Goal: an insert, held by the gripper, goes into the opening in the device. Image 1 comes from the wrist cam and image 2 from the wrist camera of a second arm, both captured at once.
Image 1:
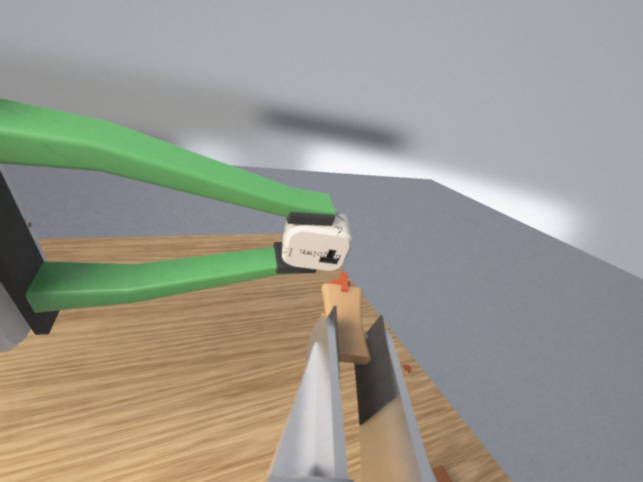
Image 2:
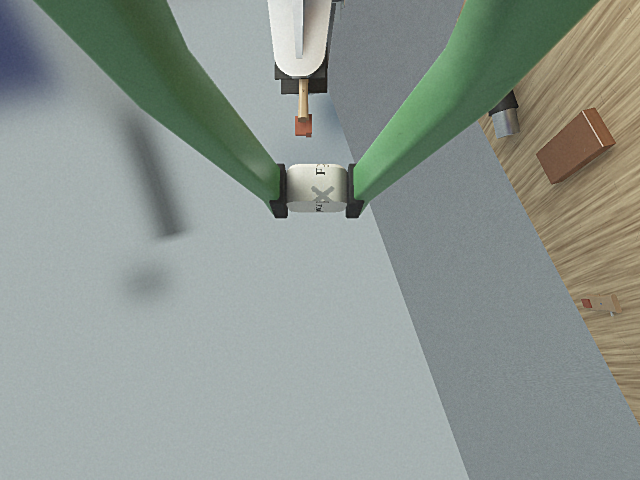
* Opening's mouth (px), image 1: [330, 256]
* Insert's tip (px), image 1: [341, 278]
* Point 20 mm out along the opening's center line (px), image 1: [334, 290]
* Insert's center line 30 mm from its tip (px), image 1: [345, 347]
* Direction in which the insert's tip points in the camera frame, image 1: [0.00, -0.66, 0.75]
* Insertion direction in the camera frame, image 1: [-0.06, -0.67, 0.74]
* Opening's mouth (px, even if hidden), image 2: [320, 176]
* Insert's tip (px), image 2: [303, 135]
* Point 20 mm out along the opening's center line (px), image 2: [320, 134]
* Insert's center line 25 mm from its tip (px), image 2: [303, 83]
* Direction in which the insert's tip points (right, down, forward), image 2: [0.00, 1.00, -0.03]
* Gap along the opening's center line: 20.1 mm
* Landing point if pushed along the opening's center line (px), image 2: [303, 176]
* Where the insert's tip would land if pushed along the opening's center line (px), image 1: [336, 244]
